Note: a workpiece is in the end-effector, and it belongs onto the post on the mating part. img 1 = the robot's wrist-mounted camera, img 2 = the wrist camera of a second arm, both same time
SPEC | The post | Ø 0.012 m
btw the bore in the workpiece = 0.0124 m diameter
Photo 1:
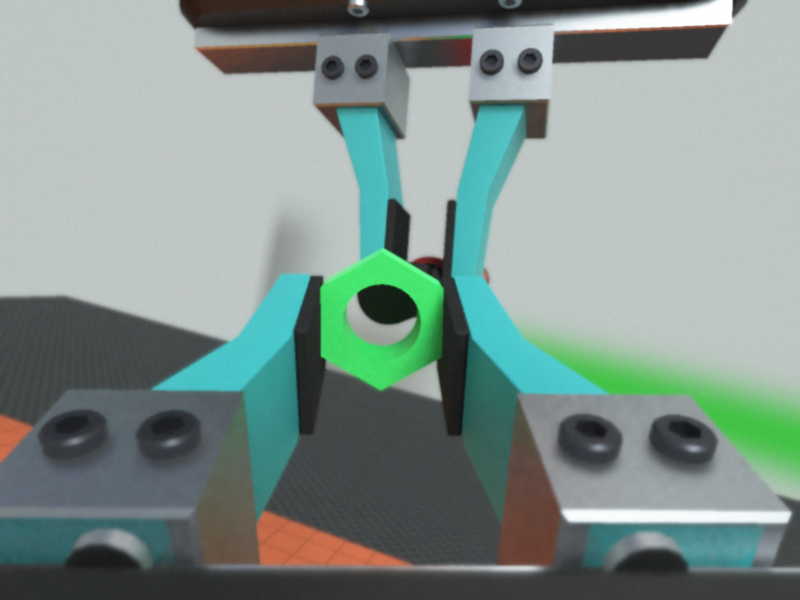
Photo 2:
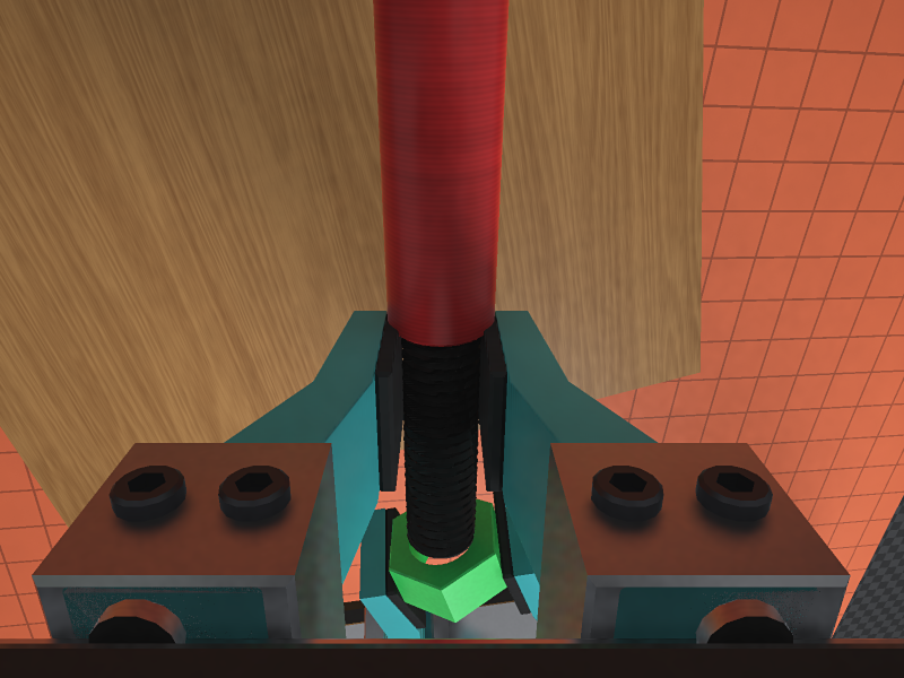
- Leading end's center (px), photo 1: (381, 311)
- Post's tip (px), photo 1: (386, 293)
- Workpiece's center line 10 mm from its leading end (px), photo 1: (381, 322)
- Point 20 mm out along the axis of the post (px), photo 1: (354, 298)
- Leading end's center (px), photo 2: (441, 534)
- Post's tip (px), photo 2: (441, 534)
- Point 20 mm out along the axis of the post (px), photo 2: (441, 610)
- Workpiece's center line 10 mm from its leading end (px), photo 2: (454, 567)
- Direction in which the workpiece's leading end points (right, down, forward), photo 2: [-0.25, -0.78, -0.57]
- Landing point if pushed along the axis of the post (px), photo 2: (441, 521)
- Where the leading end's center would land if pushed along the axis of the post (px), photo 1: (386, 310)

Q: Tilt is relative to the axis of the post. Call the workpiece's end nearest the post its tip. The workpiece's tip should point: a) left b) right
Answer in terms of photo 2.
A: b

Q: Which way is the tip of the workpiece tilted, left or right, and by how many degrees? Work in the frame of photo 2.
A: Left, 15 degrees

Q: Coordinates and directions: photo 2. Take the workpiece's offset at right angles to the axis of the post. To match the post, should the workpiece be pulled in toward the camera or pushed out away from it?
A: Pulled in

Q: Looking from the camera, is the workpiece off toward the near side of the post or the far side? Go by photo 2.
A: Far side

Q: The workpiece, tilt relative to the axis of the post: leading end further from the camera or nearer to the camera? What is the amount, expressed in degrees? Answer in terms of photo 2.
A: Nearer, 6°

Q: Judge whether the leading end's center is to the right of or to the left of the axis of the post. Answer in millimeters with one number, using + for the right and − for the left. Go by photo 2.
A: 0.1
